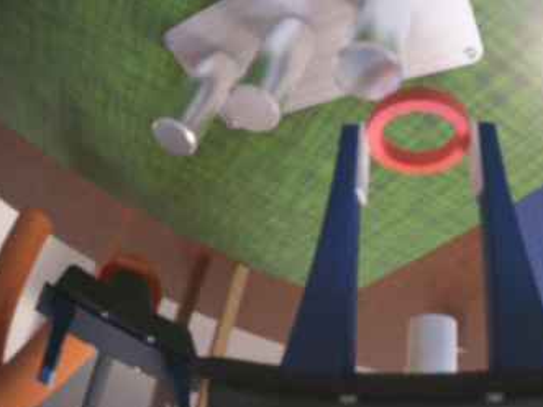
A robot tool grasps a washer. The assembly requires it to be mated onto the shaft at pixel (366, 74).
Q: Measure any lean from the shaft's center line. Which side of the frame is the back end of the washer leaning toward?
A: Right

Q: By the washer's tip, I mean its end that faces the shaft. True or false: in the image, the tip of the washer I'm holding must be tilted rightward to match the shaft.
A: True

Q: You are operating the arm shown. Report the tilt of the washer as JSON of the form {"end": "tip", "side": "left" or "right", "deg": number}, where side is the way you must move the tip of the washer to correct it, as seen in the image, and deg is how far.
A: {"end": "tip", "side": "right", "deg": 3}

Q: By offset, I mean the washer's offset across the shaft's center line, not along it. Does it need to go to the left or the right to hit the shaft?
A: left

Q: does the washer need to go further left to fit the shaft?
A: yes

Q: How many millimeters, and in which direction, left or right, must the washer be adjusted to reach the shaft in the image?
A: 19.7 mm, left

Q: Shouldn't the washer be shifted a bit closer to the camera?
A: Yes
